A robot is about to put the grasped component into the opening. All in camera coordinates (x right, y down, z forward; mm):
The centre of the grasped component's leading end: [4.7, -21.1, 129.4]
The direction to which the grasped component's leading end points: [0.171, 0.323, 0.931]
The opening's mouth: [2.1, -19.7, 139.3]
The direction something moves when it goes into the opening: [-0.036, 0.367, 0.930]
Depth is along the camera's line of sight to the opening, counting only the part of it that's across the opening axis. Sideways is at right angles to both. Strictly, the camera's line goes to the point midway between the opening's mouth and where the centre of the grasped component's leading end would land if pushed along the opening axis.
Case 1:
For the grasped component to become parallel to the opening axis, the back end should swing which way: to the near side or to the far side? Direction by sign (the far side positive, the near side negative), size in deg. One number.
3.7
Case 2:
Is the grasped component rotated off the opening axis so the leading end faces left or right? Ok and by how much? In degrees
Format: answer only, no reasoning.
right, 11.5 deg
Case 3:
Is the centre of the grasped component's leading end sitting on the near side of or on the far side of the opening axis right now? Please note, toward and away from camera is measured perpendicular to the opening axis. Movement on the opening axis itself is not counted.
near side
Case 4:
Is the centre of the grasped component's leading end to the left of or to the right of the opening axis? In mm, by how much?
right, 3 mm
